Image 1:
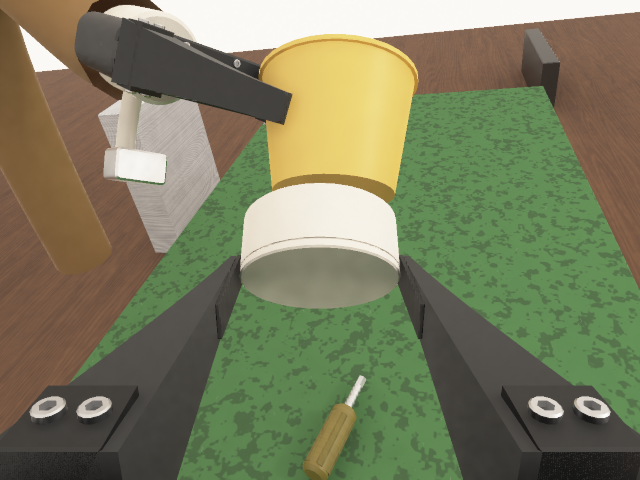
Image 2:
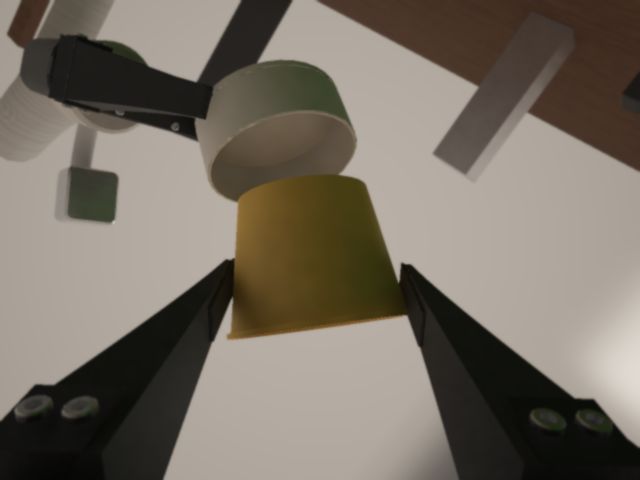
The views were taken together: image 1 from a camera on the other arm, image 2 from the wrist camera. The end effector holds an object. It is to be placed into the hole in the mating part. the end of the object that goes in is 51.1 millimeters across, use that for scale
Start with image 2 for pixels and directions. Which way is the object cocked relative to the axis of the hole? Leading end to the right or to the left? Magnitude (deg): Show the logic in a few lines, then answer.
Leading end at (302, 197)
50 mm back along its center line: (319, 324)
If it were straight, that would be at (341, 314)
The difference has a component of 24.3 px to the left
At about 2.74 px/mm, that's 24.3 / 2.74 = 8.9 mm
Its rear end leans asin(8.9 / 50) = 10° that way, so its leading end points to the right
So: 10° right

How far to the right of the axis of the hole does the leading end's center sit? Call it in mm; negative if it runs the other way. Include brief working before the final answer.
Leading end at (302, 197), hole at (284, 164)
Gap along the axis ≈ 14.1 mm
Pushed straight in, it lands at (293, 168)
Its miss has a component of 7.1 px to the right
Scale that way ≈ 2.48 px/mm
Offset = 7.1 / 2.48 = 2.9 mm
So: 2.9

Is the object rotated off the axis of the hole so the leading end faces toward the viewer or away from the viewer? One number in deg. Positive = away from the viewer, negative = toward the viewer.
-12

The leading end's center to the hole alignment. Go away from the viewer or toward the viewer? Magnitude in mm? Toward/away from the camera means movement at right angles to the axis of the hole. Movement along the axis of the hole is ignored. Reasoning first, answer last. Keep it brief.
Image 2: leading end at (302, 197), hole at (284, 164)
Image 1: leading end at (333, 194), hole at (320, 225)
Let g be the gap along the axis, d the offset away from image 2's camera, and s the offset to the right in image 2
s ≈ 2.8 mm
In image 2 it looks 14.4 mm out along the axis: 0.84 g + 0.55 d = 14.4
In image 1 it looks 5.5 mm across the axis (right is positive): 0.76 d + 0.65 s = 5.5
Solving: g = 14.0 mm, d = 4.8 mm
So: 4.8 mm toward
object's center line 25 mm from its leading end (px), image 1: (335, 138)
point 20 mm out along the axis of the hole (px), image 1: (320, 184)
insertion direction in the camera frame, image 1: [0.00, 0.89, -0.46]
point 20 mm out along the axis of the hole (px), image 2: (298, 206)
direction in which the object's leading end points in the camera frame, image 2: [-0.13, -0.97, 0.19]
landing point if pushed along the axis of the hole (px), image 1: (333, 223)

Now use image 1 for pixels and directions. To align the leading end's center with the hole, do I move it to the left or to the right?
left

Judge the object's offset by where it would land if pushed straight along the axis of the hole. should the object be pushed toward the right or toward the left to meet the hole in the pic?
toward the left
